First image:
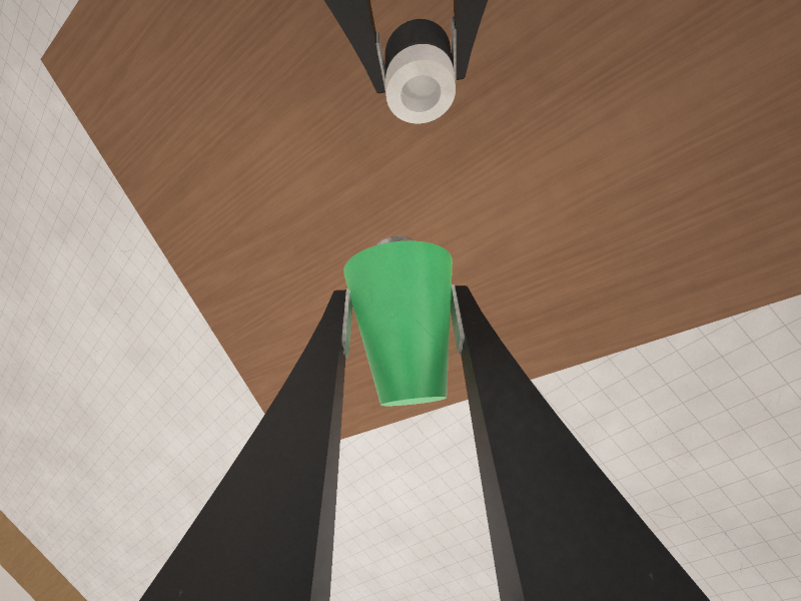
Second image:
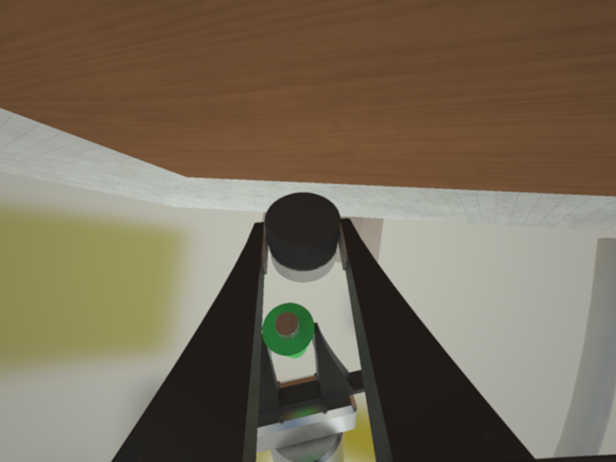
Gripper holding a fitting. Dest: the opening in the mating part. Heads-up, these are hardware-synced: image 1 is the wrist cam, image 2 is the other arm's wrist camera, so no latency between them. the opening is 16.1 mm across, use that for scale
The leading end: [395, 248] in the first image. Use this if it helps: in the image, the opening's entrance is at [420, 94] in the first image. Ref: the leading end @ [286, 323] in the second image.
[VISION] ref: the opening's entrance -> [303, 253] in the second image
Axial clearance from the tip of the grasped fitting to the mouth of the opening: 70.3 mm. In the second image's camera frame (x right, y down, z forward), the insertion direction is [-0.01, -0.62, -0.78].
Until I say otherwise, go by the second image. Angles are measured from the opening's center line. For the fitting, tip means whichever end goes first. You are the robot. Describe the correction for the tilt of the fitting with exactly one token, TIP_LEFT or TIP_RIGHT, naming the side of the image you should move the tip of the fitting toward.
TIP_RIGHT
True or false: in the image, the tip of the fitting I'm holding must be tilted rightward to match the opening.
True
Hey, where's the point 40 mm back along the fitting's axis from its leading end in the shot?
[293, 342]
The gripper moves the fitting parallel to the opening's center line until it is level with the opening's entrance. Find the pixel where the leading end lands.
[275, 262]
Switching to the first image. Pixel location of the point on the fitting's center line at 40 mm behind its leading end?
[410, 372]
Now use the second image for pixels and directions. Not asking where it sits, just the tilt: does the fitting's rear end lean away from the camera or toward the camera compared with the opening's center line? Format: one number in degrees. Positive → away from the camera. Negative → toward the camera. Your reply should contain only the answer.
0
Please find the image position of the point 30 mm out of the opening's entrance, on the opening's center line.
[304, 286]
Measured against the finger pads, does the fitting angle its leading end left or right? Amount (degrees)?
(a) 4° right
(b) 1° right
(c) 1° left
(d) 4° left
d
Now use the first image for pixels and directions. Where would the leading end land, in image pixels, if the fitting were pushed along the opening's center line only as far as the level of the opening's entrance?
[389, 91]
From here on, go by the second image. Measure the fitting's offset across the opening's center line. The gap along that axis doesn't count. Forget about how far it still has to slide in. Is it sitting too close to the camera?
Yes
